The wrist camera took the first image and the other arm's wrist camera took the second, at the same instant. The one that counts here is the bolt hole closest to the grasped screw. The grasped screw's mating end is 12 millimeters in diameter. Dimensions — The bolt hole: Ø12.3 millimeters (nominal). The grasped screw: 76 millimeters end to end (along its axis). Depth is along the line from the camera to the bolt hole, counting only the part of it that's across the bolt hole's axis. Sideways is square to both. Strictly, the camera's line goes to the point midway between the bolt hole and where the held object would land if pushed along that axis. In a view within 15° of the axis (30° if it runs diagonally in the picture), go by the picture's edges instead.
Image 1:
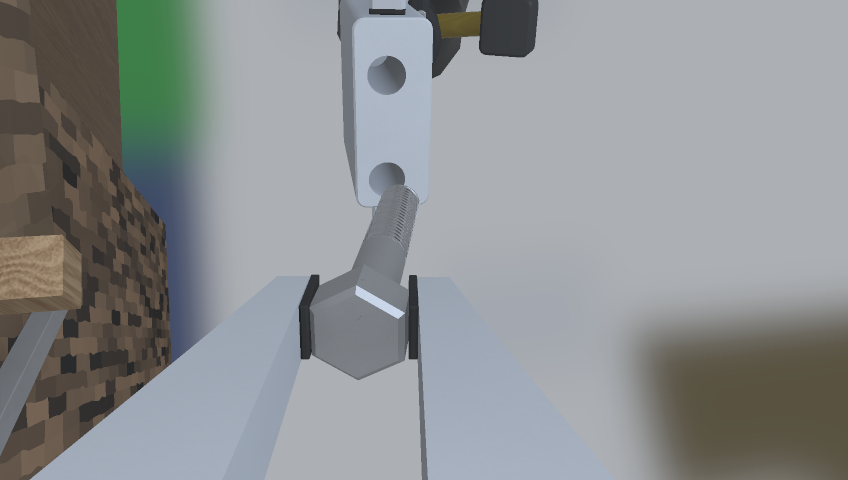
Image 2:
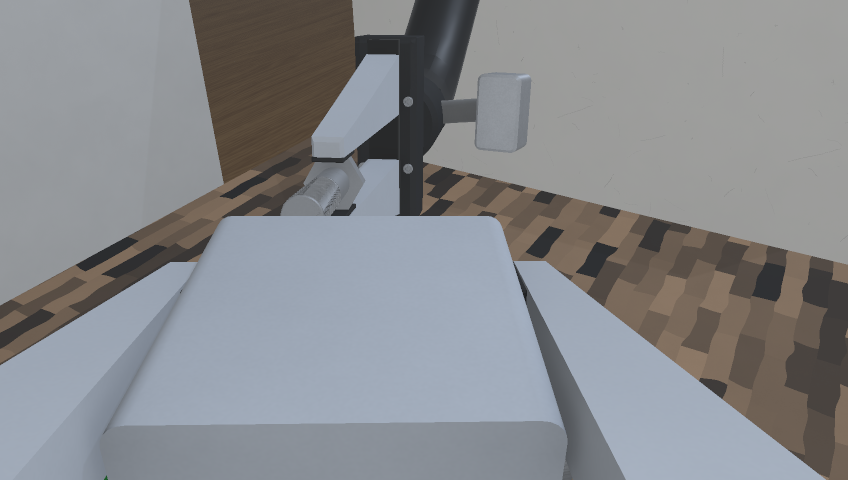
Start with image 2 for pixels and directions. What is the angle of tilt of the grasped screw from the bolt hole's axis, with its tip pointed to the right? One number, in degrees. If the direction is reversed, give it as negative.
-7
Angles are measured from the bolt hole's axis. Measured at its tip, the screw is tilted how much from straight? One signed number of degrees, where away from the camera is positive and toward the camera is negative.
-13°
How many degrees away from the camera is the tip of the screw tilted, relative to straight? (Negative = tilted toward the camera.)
-13°
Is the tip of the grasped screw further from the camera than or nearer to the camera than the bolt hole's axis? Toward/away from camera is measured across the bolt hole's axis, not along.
nearer
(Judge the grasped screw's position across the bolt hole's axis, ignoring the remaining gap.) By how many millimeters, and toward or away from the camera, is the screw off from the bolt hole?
1.5 mm toward the camera.
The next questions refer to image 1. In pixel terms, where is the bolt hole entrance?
(387, 179)
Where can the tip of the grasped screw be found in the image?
(399, 202)
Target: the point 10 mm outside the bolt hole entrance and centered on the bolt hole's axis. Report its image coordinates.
(390, 190)
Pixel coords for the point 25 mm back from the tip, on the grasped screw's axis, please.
(389, 235)
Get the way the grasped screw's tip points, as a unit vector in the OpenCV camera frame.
[0.08, -0.40, 0.91]
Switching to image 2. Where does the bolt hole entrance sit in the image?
(268, 273)
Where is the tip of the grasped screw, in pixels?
(302, 216)
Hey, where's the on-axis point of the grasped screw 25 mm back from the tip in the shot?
(316, 201)
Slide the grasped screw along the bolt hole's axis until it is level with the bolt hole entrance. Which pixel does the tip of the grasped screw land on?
(285, 272)
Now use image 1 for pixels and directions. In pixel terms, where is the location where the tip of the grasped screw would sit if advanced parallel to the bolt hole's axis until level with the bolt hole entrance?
(387, 169)
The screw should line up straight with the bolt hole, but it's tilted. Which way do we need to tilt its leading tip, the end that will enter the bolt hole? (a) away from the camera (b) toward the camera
b
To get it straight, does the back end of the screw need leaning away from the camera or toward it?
Away from the camera
